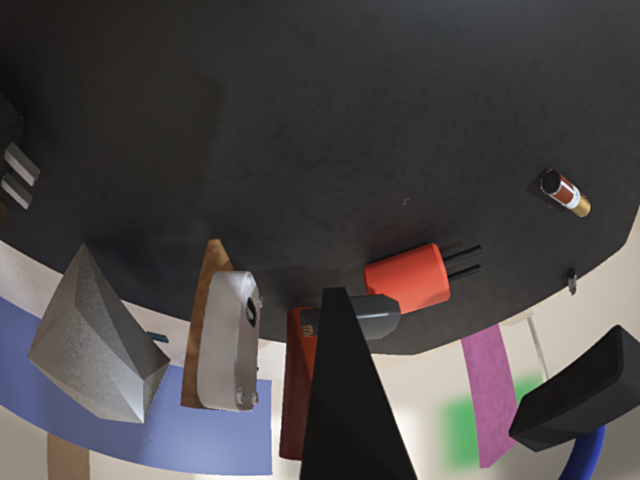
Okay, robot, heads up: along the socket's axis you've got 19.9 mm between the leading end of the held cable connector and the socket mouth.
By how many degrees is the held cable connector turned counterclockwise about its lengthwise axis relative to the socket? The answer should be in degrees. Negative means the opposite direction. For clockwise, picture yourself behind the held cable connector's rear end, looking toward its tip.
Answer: -11

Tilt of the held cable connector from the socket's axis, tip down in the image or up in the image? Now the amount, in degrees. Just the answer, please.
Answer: Down, 1°

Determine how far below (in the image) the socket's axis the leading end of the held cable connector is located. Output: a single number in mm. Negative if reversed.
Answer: 4.1

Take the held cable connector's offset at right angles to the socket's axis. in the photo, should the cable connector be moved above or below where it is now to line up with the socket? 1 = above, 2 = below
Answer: 1
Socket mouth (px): (251, 312)
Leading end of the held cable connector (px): (302, 323)
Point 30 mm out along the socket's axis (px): (328, 311)
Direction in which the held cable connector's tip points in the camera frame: [-1.00, 0.06, 0.00]
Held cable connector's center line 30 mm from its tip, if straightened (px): (380, 319)
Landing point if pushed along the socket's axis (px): (250, 323)
